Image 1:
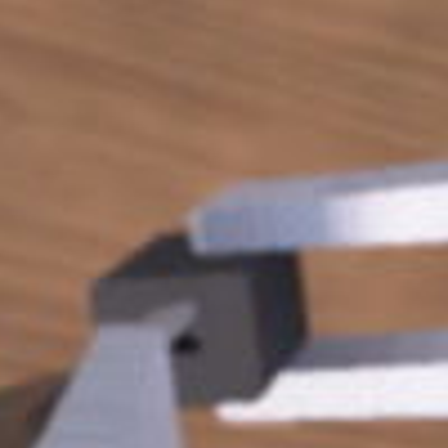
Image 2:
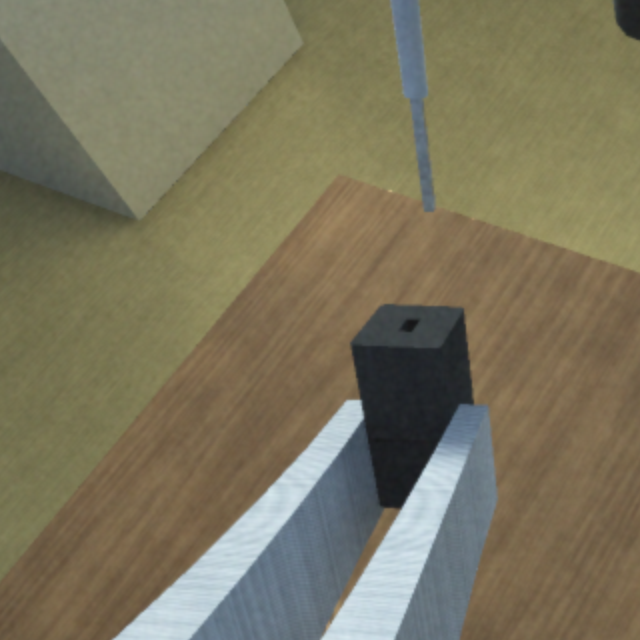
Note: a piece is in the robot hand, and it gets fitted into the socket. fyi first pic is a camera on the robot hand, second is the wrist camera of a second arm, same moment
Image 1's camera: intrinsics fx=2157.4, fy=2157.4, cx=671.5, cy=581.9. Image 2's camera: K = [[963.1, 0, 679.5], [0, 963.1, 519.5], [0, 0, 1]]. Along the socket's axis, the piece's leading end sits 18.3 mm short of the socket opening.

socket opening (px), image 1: (176, 343)
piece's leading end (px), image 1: (173, 313)
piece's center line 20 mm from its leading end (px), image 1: (113, 368)
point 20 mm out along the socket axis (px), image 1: (123, 395)
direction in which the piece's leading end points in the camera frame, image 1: [0.01, -0.33, 0.94]
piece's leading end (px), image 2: (429, 208)
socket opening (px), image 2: (409, 325)
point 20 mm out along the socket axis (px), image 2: (388, 182)
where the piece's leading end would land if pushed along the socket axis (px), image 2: (445, 340)
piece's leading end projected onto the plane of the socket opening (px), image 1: (218, 272)
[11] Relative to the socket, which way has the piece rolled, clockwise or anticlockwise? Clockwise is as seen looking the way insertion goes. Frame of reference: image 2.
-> anticlockwise
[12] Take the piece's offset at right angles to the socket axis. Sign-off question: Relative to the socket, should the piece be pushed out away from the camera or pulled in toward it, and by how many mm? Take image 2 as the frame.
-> Out away from the camera, 7 mm
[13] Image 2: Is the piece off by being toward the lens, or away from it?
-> Toward the lens, 7 mm.
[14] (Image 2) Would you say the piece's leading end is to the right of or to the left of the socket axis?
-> right
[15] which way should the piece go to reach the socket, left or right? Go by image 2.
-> left
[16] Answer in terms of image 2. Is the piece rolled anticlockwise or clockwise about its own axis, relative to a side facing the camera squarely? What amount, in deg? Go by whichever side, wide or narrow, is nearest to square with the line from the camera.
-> Hard to tell from this view: somewhere between 32° clockwise and 1° clockwise. A closer look or another angle would help.
